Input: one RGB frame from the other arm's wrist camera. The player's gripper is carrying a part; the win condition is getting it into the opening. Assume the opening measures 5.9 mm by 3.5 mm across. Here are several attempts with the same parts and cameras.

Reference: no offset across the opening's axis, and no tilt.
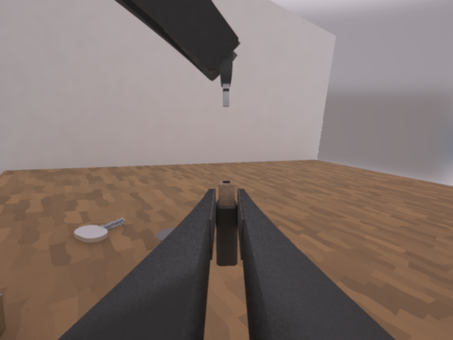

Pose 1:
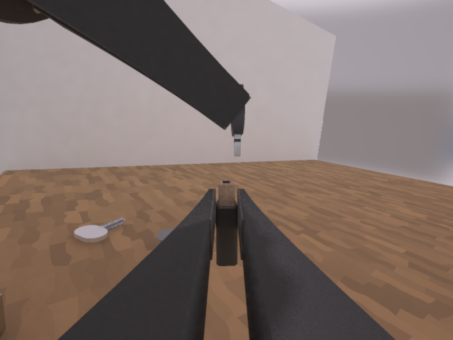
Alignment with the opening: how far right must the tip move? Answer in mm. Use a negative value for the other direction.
-5

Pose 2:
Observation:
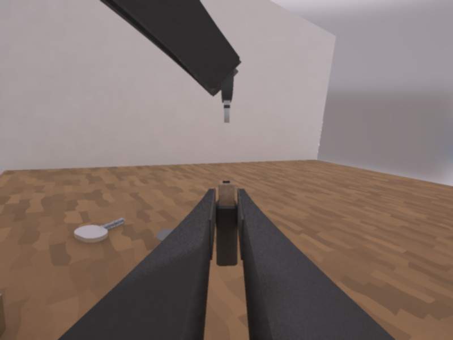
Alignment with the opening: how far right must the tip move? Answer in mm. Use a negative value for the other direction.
0

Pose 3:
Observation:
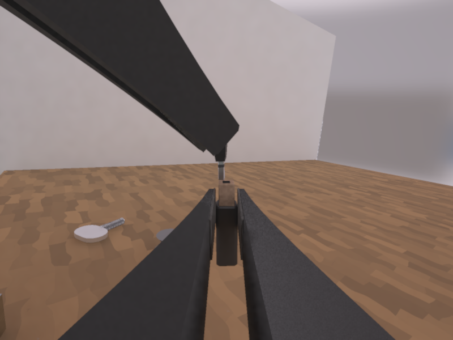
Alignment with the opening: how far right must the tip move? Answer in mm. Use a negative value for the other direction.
2

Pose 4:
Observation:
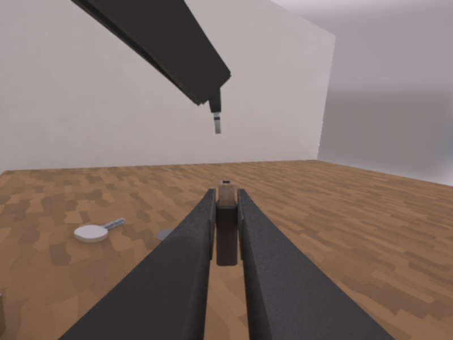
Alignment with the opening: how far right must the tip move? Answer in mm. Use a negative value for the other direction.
4

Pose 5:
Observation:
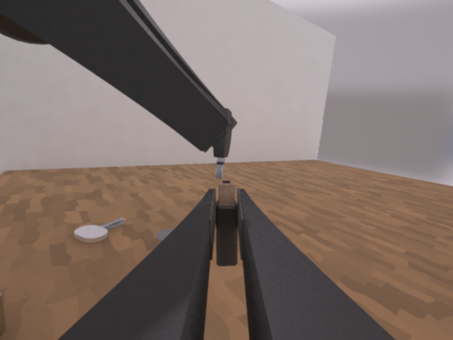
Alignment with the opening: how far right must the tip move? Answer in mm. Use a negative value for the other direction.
3

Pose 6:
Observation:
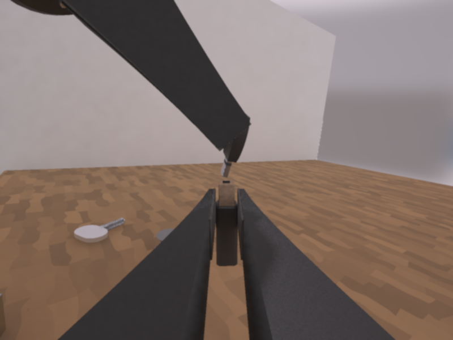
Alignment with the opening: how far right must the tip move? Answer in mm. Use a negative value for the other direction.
1
